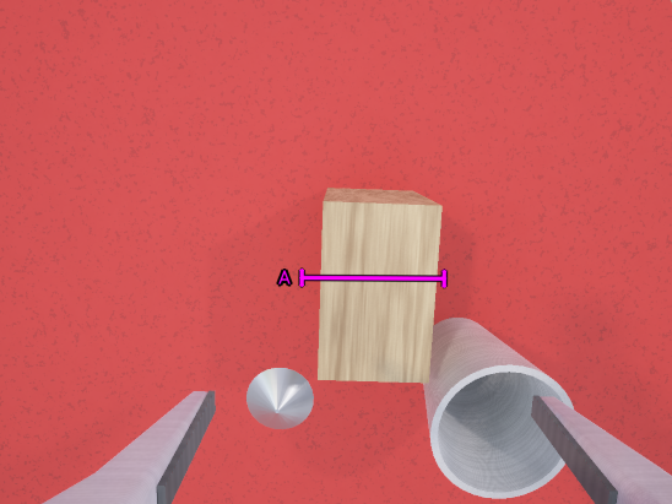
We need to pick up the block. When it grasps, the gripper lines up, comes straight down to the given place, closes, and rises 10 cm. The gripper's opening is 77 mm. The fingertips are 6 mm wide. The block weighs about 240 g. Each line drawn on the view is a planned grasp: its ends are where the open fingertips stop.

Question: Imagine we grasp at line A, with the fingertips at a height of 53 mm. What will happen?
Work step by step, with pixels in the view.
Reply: Open fingertips: (301, 277) and (444, 278)
Way in: clear.
The fingers overlap it by 28 mm from their tips.
Width at the pads: 55 mm
Once gripped, the pads press on it head-on.
Weight: about 240 g
Center of mass: (371, 273), 1 mm horizontally from the middle of where it's gripped
The pads can hold that.
Answer: It's held firmly, and lifts cleanly.
